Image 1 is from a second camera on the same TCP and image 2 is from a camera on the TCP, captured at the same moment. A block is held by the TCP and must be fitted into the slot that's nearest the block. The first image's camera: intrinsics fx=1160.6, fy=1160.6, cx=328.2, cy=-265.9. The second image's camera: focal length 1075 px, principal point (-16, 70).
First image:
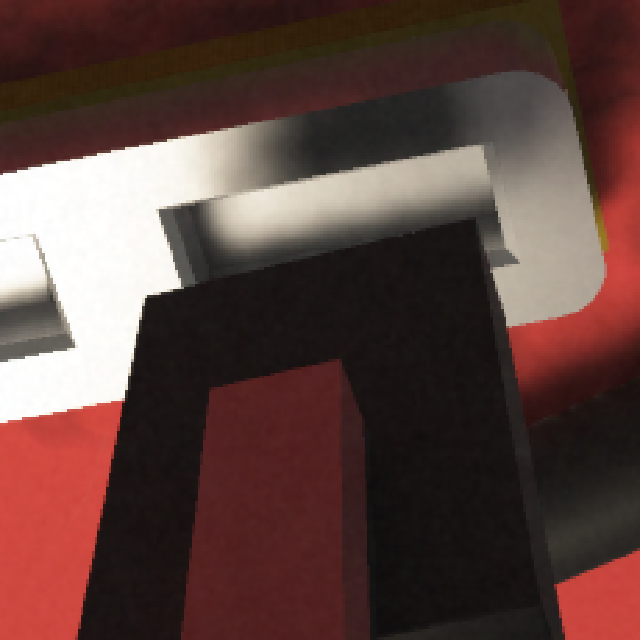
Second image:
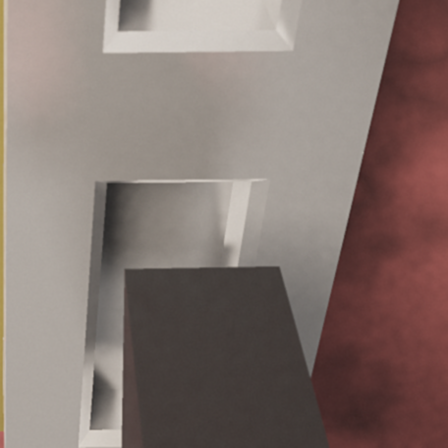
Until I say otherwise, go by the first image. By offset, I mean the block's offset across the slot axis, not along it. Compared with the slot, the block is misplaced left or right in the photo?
Left
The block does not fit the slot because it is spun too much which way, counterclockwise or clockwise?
counterclockwise
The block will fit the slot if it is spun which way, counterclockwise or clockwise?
clockwise
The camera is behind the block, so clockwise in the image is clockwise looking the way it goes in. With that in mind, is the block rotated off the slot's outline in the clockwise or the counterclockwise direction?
It's rotated off in the counterclockwise direction.
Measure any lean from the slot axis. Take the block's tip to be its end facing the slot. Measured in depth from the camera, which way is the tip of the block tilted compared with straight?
Toward the camera
